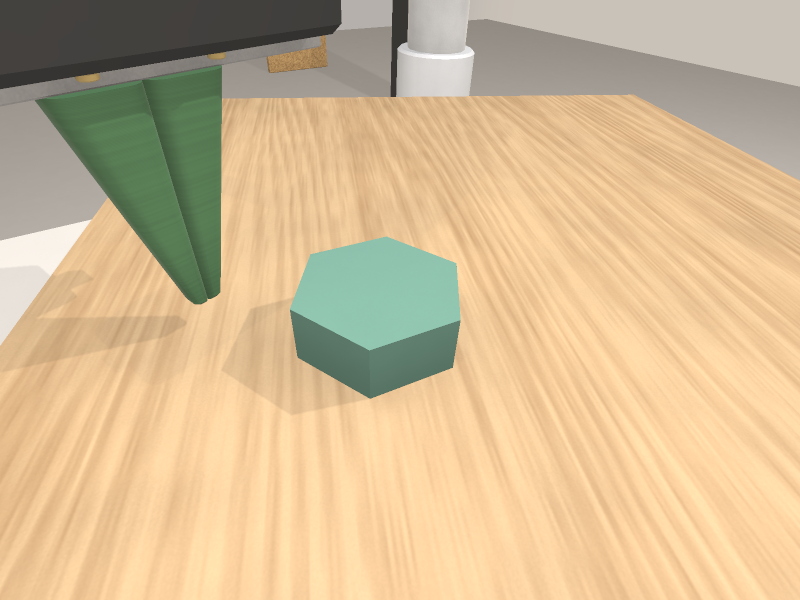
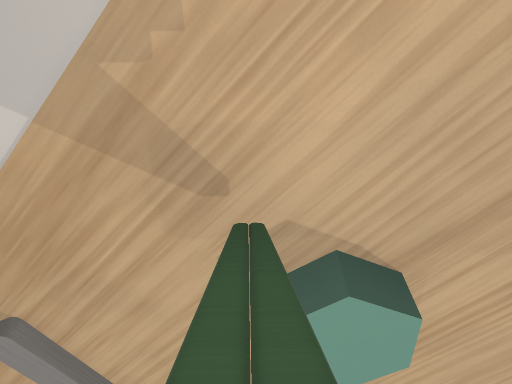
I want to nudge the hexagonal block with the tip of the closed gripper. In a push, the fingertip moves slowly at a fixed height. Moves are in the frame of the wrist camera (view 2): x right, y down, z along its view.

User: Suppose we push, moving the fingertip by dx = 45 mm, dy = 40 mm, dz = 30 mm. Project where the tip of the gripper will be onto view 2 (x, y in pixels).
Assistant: (354, 317)

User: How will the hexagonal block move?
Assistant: It slides, and turns clockwise by about 30° (seen from above).
